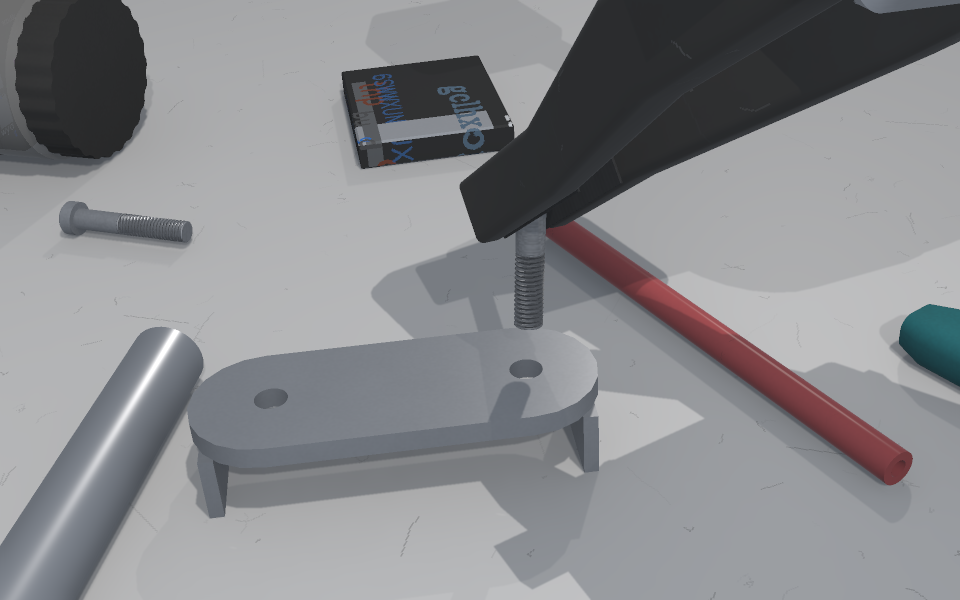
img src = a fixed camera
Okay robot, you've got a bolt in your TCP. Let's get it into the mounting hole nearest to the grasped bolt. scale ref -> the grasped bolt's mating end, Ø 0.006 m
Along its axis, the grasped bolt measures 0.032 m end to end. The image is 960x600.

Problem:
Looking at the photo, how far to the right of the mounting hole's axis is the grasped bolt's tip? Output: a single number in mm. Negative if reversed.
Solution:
1

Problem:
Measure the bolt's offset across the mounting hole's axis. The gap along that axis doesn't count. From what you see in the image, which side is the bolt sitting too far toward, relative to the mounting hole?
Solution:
The right

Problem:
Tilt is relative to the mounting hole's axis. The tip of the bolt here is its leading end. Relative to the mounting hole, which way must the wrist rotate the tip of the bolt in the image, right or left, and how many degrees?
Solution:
Right, 4 degrees

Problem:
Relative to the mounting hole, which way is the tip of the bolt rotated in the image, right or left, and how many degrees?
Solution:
Left, 4 degrees

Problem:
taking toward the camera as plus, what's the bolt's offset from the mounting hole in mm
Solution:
-4 mm

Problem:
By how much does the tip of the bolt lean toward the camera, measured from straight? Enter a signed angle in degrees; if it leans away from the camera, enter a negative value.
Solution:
11°

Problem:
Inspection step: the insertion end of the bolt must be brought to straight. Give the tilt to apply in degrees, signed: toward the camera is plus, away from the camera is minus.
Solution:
-11°
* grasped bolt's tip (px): [528, 324]
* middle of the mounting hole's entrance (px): [526, 369]
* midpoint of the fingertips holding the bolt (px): [515, 203]
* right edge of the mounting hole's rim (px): [542, 368]
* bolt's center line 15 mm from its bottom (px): [530, 254]
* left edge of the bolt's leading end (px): [513, 324]
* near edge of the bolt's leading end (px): [528, 330]
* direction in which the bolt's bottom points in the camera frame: [-0.01, 0.93, 0.37]
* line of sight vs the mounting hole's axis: 54°
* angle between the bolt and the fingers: 56°
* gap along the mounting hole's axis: 8 mm
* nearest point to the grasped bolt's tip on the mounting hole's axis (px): [524, 335]
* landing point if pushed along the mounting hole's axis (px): [529, 358]
